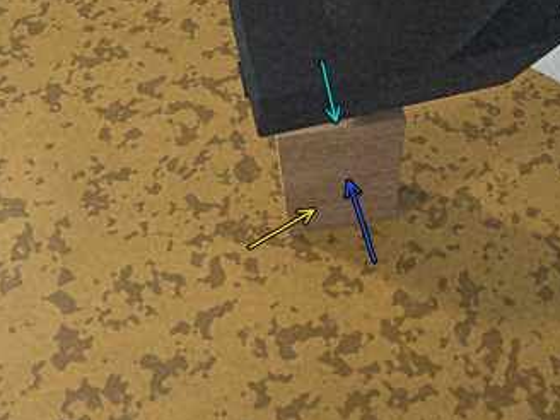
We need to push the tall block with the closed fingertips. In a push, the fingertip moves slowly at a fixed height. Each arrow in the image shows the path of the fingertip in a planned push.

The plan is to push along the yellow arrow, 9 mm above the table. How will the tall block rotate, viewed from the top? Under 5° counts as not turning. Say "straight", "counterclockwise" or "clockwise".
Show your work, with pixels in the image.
The push goes from (249, 247) to (313, 210).
In the image, it goes mostly right.
The center of mass is at (337, 159). Projected to the push's height, it's at (337, 195).
The push's line passes through the center of mass.
Pushing right, through the center of mass, slides it with almost no turn.
Answer: straight
